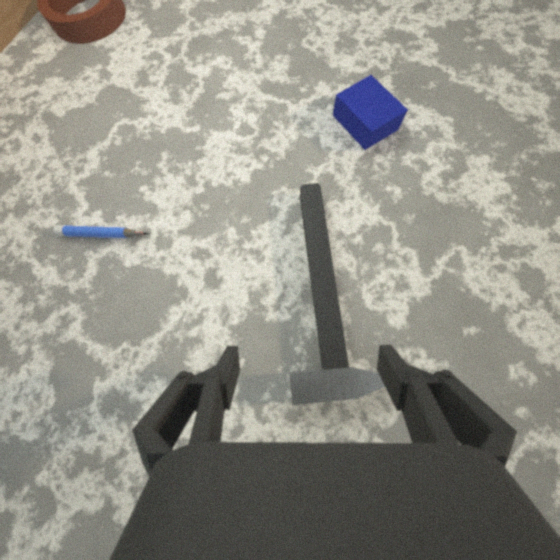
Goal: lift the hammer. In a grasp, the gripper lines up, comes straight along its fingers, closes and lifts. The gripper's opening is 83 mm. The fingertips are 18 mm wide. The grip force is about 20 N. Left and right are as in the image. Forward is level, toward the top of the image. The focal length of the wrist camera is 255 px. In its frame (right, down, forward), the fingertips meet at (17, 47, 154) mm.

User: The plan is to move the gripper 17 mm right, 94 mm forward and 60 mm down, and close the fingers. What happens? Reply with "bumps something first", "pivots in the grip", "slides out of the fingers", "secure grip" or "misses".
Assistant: pivots in the grip
